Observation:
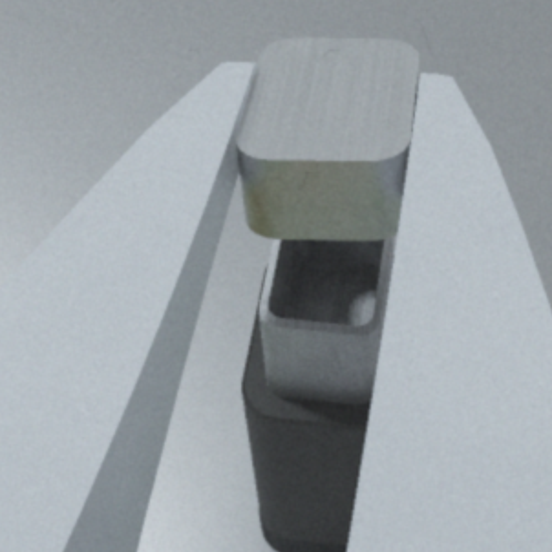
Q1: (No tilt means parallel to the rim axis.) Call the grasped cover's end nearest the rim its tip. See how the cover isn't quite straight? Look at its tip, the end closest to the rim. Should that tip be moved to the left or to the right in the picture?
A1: Left
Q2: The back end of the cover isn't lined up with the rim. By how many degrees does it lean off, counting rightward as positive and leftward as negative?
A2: -2°
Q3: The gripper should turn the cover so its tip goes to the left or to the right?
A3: So the tip goes to the left.
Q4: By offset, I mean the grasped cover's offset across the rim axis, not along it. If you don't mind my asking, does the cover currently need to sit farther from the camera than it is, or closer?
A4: closer
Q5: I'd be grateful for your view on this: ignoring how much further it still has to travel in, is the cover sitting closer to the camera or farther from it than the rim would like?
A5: farther
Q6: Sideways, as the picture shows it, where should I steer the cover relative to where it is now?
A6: Further left
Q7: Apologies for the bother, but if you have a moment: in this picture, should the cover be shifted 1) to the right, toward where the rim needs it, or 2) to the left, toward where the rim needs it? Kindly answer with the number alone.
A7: 2
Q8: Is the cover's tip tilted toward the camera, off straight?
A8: Yes.
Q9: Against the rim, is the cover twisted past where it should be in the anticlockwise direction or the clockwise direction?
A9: anticlockwise
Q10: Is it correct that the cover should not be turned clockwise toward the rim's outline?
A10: No
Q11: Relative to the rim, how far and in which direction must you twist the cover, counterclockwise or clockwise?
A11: Twist it 3° clockwise.
